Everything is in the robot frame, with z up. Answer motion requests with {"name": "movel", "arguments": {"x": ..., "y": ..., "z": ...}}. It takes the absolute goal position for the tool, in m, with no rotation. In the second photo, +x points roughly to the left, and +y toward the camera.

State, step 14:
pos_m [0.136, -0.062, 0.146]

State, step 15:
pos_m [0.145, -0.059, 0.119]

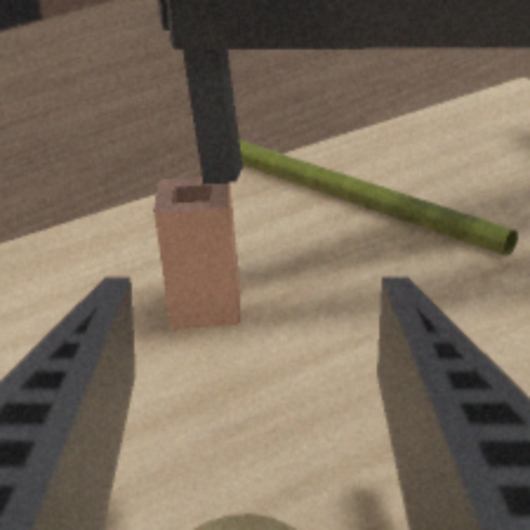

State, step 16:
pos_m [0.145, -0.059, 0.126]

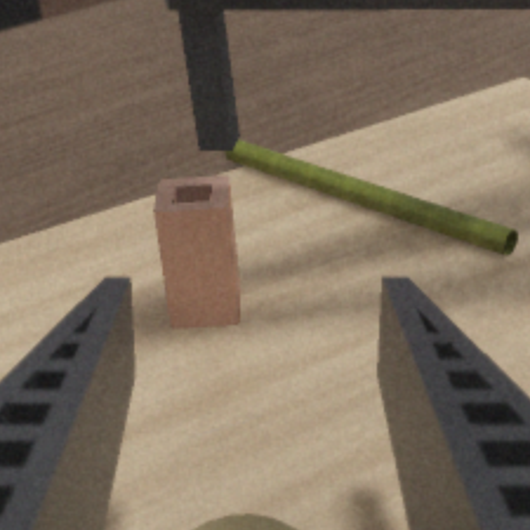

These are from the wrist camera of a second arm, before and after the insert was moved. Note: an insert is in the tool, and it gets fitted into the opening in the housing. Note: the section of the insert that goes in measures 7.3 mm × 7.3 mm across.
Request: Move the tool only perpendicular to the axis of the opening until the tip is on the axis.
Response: {"name": "movel", "arguments": {"x": 0.152, "y": -0.059, "z": 0.126}}
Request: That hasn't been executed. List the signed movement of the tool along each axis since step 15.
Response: [0.000, 0.000, 0.007]
